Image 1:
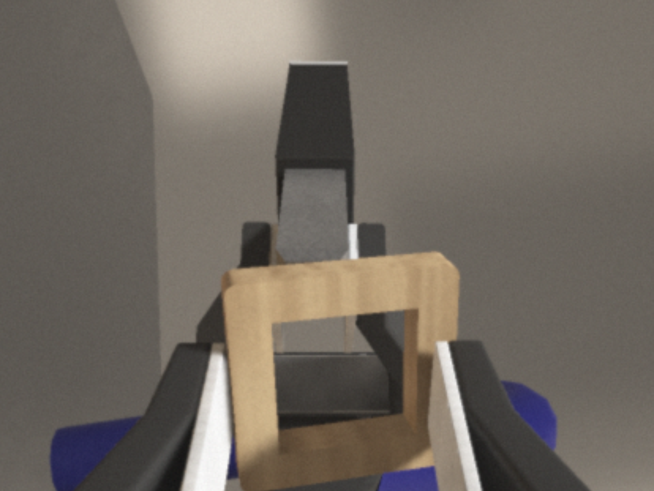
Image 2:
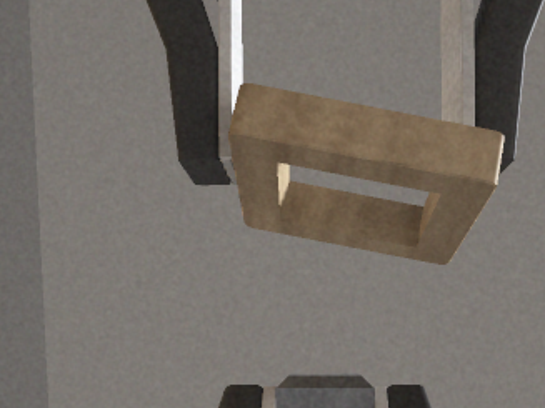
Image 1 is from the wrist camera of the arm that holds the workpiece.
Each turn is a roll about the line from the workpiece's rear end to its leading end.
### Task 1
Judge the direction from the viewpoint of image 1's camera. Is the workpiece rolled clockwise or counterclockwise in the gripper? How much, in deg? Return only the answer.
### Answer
counterclockwise, 1.1°
